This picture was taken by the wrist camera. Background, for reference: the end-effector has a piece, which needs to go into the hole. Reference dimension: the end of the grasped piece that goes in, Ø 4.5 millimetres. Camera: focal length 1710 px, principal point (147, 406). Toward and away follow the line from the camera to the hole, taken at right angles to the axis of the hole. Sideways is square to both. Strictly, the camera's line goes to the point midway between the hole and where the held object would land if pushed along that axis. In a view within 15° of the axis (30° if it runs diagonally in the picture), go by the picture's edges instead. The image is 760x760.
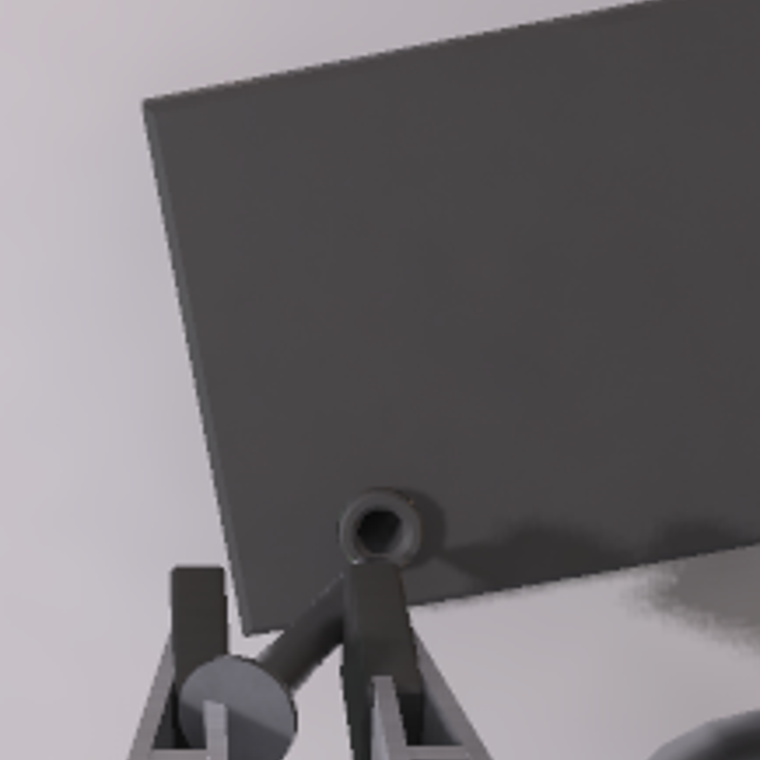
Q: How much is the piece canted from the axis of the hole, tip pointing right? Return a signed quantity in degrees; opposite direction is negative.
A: +20.6
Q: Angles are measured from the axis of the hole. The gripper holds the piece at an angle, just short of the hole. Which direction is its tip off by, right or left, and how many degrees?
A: Right, 20.6 degrees
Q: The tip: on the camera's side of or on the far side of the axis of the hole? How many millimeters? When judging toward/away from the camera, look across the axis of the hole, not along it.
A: far side, 2.2 mm
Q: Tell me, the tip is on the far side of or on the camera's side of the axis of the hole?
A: far side
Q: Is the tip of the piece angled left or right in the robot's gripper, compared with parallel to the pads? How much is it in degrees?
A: right, 22.5 deg
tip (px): (385, 560)
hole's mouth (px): (382, 533)
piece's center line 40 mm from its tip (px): (258, 693)
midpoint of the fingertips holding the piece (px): (283, 621)
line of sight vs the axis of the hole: 17.6 deg
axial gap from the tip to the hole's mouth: 2.1 mm
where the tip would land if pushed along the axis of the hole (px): (383, 554)
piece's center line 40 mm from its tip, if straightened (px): (447, 704)
